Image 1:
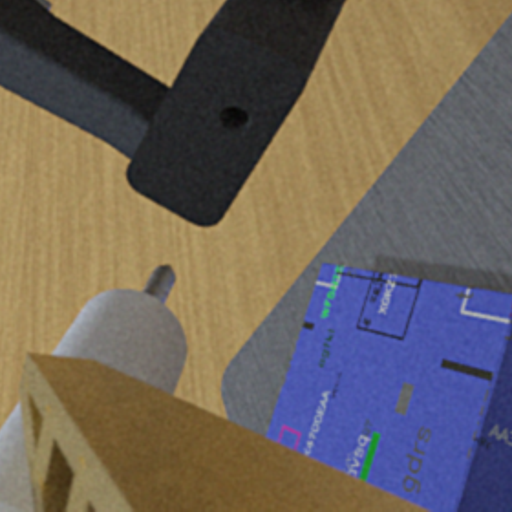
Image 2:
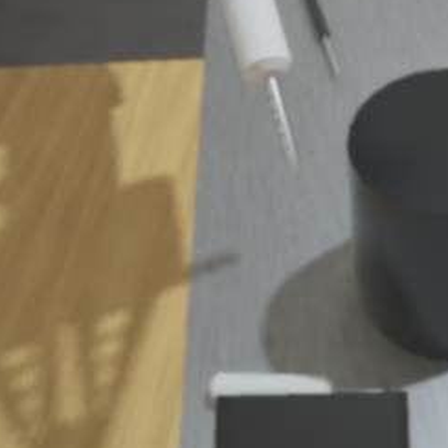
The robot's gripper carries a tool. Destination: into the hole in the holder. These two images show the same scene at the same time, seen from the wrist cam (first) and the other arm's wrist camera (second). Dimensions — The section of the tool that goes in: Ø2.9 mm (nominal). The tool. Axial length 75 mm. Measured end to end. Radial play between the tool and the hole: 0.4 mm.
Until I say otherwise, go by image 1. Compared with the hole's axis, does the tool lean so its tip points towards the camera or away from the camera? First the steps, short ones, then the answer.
Tip at (169, 265)
30 mm back along its center line: (124, 351)
If it were straight, that would be at (92, 406)
The difference has a component of 56.7 px towards the camera
At about 6.96 px/mm, that's 56.7 / 6.96 = 8.1 mm
Its tail end leans asin(8.1 / 30) = 16° that way, so its tip points away from the camera
Final answer: away
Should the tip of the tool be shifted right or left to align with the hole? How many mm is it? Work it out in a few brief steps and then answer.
Tip at (169, 265), hole at (235, 118)
Gap along the axis ≈ 44.7 mm
Pushed straight in, it lands at (245, 126)
Its miss has a component of 12.1 px right
Scale that way ≈ 6.66 px/mm
Offset = 12.1 / 6.66 = 1.8 mm
Final answer: 1.8 mm left
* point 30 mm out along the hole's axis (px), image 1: (187, 204)
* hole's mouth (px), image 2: (292, 393)
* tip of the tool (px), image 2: (298, 177)
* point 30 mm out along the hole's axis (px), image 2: (294, 242)
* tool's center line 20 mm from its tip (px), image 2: (275, 96)
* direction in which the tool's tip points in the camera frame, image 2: [0.29, 0.91, -0.28]
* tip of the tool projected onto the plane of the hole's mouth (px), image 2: (295, 393)
